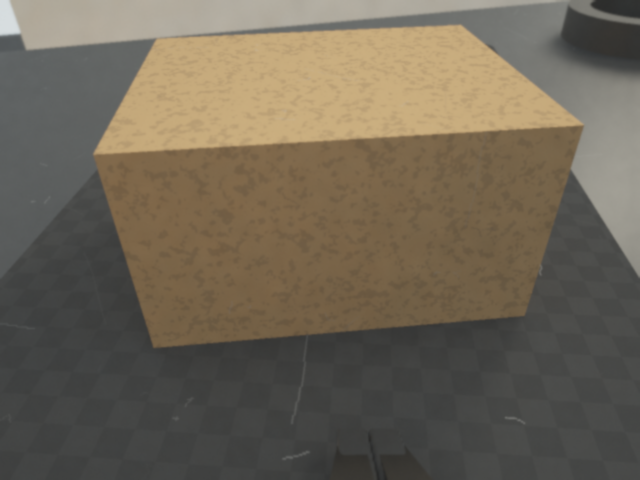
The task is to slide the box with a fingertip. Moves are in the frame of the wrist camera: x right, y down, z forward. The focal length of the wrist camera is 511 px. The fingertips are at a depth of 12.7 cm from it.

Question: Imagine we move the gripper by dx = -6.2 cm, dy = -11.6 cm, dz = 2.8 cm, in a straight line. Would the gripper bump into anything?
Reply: Yes.
